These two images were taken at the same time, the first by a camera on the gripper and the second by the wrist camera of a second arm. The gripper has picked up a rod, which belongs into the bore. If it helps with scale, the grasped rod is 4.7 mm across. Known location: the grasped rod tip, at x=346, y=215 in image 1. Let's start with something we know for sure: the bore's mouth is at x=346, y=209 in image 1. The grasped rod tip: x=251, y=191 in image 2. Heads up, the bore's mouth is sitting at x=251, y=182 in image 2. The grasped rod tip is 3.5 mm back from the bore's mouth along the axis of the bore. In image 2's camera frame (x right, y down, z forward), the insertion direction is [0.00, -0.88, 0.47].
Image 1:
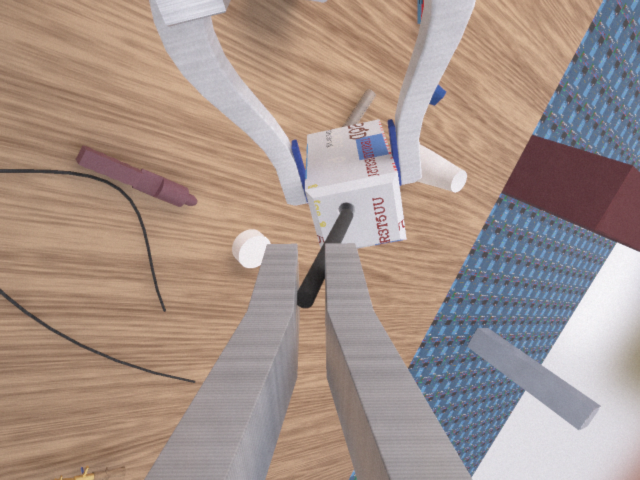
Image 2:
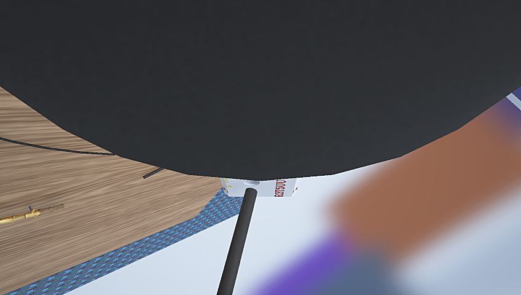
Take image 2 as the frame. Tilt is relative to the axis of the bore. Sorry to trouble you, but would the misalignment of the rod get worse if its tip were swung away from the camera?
Yes
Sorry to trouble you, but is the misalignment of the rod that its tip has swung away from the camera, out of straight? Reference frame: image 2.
Yes
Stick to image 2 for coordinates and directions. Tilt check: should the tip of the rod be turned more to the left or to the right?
left
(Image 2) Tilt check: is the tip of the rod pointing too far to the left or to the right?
right
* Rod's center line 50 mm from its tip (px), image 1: x=309, y=289
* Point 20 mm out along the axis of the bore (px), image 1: x=349, y=242
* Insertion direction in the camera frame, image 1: [-0.01, -0.57, 0.82]
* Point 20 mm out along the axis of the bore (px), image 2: x=250, y=234
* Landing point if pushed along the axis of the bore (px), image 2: x=251, y=182
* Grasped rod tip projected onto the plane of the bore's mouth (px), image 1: x=346, y=209
